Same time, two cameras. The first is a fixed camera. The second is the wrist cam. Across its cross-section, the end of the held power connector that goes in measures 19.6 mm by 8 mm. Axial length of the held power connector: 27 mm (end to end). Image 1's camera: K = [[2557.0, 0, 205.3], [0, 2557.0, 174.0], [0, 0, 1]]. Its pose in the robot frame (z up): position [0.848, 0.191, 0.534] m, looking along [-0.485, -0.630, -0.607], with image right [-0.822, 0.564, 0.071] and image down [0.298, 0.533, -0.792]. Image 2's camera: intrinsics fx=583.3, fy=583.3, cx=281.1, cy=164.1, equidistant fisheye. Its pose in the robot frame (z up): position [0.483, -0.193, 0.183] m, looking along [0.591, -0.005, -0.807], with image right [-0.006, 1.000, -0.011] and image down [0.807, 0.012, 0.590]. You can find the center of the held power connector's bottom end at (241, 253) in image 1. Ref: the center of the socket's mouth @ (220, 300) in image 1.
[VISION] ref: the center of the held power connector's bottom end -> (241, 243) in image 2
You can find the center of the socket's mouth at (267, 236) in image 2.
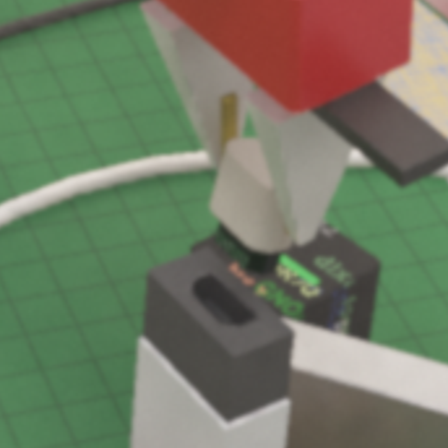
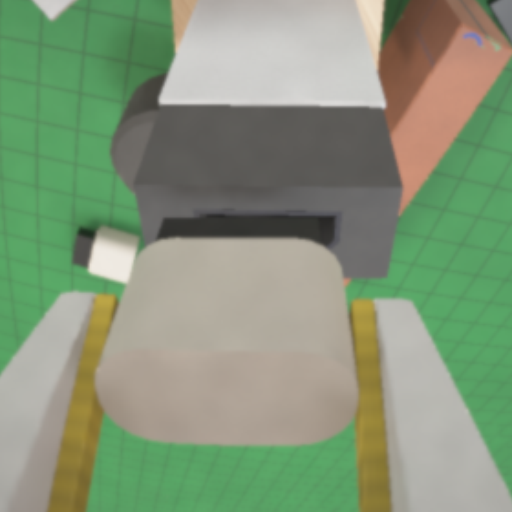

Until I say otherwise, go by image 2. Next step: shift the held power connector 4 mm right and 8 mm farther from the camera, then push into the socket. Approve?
Not yet. Tilt the held power connector's rear end 10 degrees farther from the camera, pivoting on its leading end. Then make that move, and slide it straight in.
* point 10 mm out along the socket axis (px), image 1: (223, 269)
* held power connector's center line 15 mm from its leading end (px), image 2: (233, 319)
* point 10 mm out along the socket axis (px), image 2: (265, 285)
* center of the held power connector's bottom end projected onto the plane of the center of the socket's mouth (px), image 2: (245, 195)
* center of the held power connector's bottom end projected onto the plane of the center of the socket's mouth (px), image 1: (238, 283)
